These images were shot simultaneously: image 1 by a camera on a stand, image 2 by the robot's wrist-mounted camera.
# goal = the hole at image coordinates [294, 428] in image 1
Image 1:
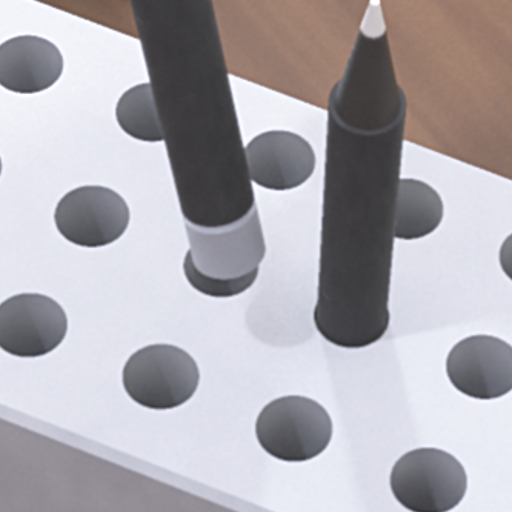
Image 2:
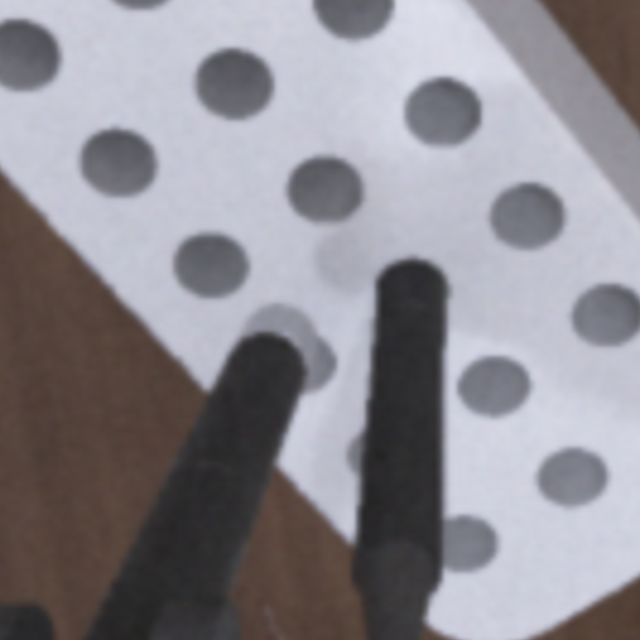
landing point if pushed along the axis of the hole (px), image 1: [229, 331]
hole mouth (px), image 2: [299, 363]
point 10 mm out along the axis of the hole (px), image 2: [290, 419]
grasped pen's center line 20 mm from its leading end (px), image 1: [201, 130]

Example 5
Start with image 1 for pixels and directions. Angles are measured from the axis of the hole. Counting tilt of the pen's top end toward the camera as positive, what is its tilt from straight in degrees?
-12°

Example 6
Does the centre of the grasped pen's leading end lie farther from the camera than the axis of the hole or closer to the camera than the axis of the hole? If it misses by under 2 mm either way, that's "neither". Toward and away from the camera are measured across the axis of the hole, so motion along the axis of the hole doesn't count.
farther
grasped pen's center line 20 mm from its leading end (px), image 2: [246, 418]
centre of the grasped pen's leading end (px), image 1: [230, 258]
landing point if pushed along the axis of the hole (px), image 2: [295, 254]

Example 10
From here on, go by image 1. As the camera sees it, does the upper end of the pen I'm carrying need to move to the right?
Yes

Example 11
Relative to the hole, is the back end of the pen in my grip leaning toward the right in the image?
No
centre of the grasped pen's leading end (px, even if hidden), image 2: [280, 339]
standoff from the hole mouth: 15.9 mm
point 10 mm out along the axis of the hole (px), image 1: [296, 384]
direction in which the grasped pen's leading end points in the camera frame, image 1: [0.09, 0.68, 0.73]

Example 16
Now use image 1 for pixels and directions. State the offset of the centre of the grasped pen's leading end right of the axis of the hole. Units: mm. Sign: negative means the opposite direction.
-7.9

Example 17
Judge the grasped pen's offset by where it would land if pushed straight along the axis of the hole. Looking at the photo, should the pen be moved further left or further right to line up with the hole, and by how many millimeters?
Further right, 7.9 mm

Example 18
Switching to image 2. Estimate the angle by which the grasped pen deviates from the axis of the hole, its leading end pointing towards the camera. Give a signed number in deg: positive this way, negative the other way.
-15
